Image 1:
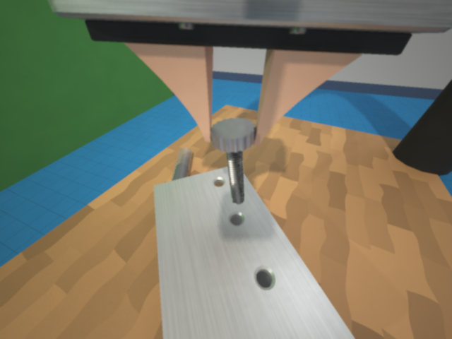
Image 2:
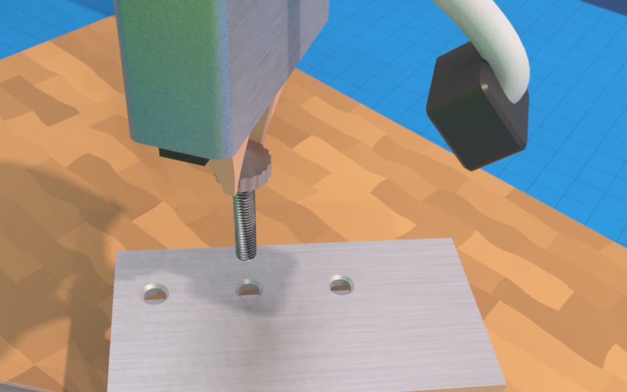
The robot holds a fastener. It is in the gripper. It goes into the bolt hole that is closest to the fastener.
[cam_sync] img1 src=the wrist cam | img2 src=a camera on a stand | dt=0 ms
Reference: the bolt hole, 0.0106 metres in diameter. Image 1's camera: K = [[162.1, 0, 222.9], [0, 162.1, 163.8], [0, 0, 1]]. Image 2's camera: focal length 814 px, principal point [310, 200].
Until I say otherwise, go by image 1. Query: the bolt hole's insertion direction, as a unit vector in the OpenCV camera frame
[0.01, 0.75, 0.66]

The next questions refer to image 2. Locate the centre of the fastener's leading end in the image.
[246, 253]

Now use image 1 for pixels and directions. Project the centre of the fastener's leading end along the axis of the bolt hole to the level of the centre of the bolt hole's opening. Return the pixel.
[236, 216]

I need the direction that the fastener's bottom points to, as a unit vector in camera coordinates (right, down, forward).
[0.11, 0.76, 0.64]

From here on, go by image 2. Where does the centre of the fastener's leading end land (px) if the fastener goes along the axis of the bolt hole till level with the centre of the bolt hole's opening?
[245, 288]

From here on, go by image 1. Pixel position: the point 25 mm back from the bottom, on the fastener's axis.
[236, 176]

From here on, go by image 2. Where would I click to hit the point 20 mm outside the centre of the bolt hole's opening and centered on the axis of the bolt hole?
[250, 260]

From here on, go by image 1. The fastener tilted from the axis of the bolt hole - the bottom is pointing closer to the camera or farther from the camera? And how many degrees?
0°

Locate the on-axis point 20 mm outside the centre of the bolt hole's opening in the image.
[237, 204]

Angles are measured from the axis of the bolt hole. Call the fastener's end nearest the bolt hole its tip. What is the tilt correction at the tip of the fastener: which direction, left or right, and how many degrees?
Left, 6°

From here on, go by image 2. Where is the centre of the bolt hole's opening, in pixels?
[249, 289]

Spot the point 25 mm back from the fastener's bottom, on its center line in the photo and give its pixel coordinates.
[244, 217]

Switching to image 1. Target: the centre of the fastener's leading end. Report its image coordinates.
[238, 199]

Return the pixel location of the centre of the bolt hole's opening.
[236, 218]

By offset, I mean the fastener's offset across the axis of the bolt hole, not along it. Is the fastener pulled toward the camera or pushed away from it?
pushed

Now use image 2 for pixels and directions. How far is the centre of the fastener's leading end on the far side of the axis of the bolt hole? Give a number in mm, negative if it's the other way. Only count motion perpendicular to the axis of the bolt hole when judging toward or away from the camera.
0.8
